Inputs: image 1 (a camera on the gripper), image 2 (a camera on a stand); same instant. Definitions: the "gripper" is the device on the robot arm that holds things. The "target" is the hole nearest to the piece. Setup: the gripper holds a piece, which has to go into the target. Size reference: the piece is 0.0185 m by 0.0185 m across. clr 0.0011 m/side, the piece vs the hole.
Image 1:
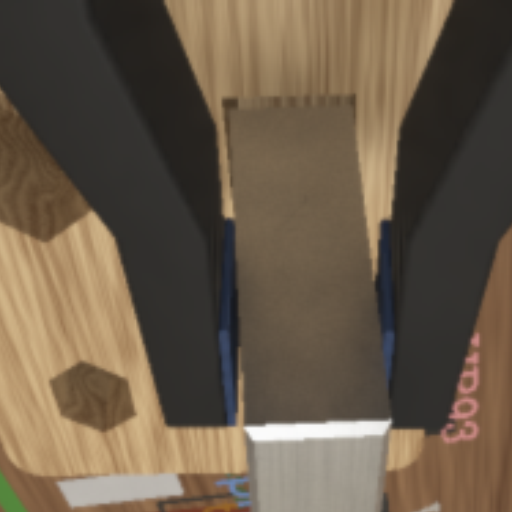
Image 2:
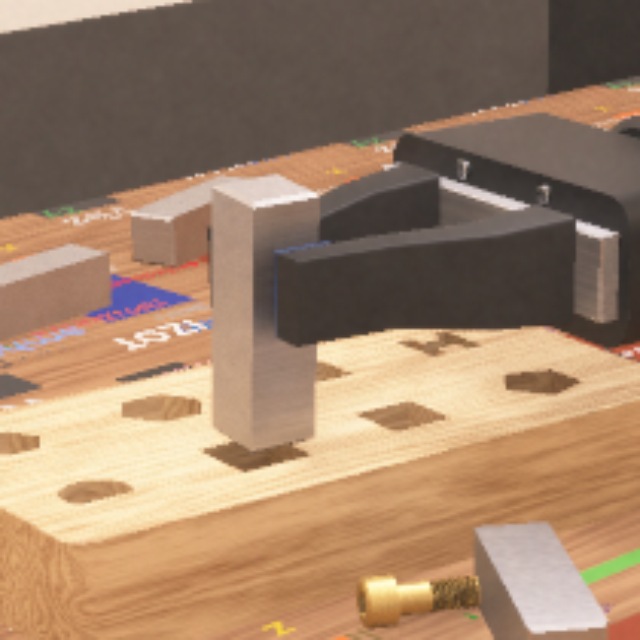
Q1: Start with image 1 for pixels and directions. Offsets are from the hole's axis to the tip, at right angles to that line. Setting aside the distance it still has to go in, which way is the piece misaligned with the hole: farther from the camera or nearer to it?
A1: Nearer
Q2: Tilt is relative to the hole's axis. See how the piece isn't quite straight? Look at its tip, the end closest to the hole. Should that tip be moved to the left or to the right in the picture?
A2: Right
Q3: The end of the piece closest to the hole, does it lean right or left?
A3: It leans left.
